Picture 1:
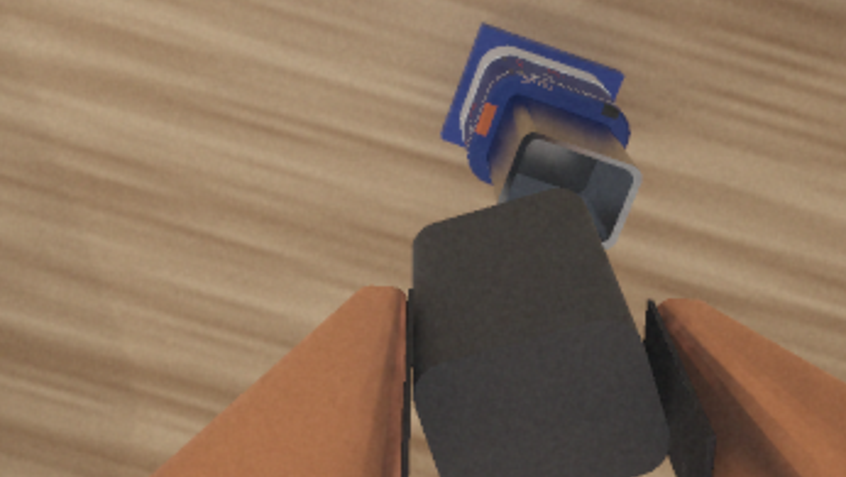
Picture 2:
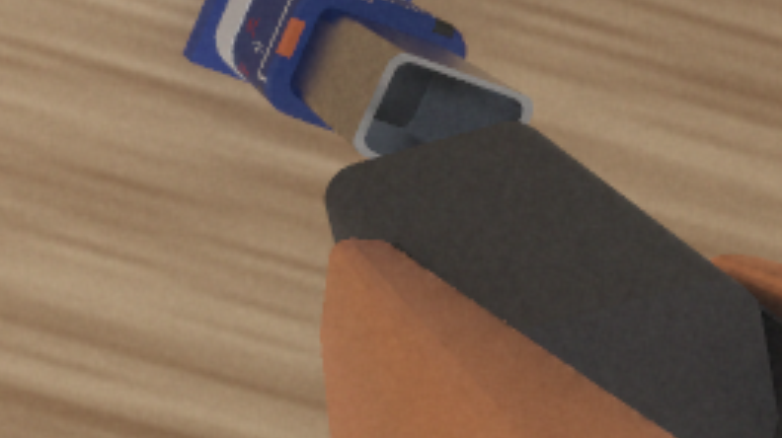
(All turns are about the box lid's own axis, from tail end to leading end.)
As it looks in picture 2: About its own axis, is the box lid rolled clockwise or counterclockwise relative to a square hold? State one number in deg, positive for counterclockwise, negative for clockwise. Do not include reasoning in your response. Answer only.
19.3
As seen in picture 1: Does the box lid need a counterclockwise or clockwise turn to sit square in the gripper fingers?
clockwise
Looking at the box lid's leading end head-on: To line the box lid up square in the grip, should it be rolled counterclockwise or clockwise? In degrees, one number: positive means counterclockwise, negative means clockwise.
19.3
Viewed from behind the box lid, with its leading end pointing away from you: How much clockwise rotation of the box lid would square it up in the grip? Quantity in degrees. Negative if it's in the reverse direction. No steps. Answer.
19.3
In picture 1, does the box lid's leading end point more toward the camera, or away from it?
away
